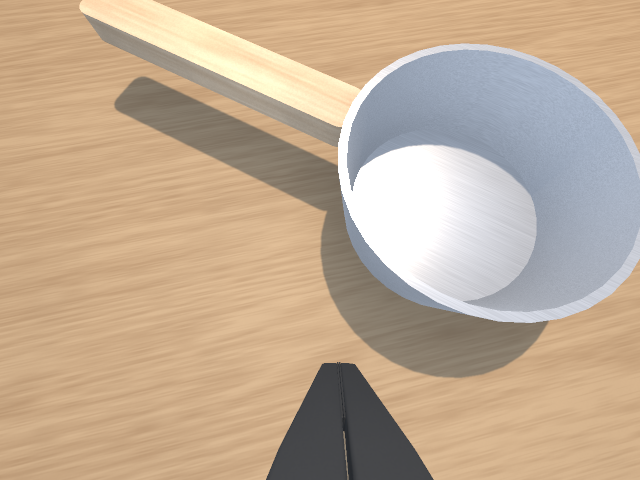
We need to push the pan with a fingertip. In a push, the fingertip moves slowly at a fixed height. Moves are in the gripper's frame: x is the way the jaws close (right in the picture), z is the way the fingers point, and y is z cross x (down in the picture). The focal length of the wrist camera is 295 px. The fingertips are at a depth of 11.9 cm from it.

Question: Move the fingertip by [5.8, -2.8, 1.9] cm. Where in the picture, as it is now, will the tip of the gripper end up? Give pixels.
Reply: [469, 287]

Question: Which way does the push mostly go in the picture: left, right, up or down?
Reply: right

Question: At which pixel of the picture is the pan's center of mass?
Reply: [432, 184]

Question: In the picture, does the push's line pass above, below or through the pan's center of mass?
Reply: Below it

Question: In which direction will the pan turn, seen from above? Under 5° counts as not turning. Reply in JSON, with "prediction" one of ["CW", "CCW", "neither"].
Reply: {"prediction": "CCW"}
